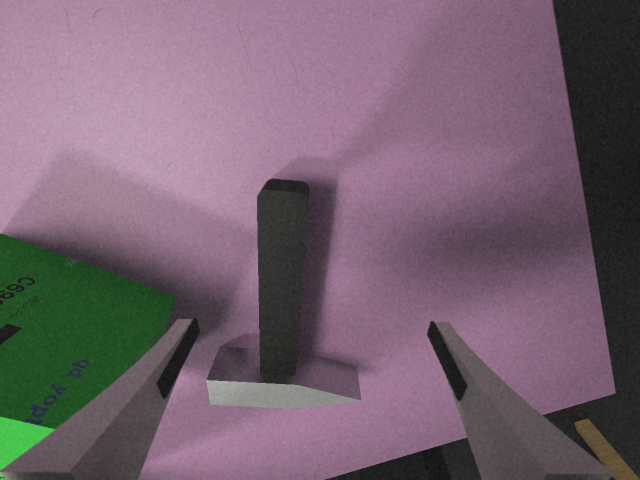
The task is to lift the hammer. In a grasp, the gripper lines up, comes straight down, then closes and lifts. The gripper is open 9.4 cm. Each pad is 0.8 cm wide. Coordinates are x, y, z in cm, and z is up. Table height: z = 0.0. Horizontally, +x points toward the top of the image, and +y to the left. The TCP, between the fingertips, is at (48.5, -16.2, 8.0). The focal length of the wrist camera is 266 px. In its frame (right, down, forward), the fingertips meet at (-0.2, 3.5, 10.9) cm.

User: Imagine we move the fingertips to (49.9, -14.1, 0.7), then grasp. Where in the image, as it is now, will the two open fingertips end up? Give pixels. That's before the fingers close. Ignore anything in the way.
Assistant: (207, 222) and (357, 224)

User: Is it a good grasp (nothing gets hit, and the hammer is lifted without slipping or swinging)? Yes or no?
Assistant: No

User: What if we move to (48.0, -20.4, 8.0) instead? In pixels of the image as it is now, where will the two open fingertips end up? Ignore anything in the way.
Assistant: (301, 334) and (524, 336)

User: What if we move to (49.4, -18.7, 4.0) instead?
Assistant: (274, 254) and (451, 257)
